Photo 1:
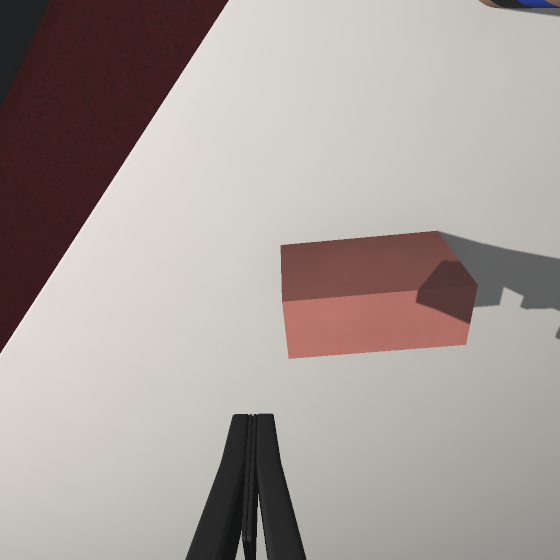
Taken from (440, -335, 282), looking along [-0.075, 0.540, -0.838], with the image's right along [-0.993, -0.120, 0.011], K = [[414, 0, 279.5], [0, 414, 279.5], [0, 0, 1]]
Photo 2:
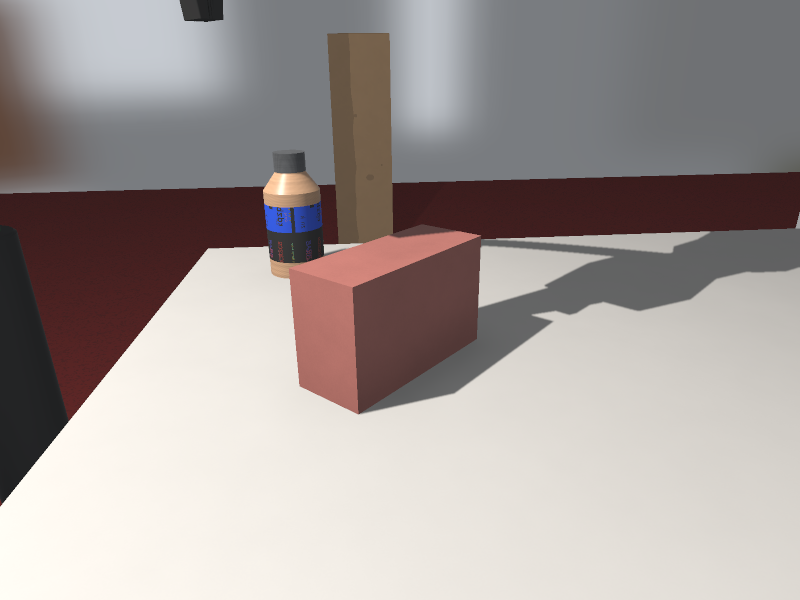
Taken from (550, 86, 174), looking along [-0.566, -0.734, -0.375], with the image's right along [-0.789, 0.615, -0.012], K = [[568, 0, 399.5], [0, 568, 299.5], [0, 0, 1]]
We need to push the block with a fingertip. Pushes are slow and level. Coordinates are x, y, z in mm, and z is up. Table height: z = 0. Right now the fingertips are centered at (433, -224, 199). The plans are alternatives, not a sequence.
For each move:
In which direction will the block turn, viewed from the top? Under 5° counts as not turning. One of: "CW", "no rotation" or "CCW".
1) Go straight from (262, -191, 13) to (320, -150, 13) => CW
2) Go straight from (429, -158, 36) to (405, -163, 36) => no rotation
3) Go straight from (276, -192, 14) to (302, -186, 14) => no rotation
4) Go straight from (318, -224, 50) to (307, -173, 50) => CW
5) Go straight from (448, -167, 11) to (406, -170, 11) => no rotation
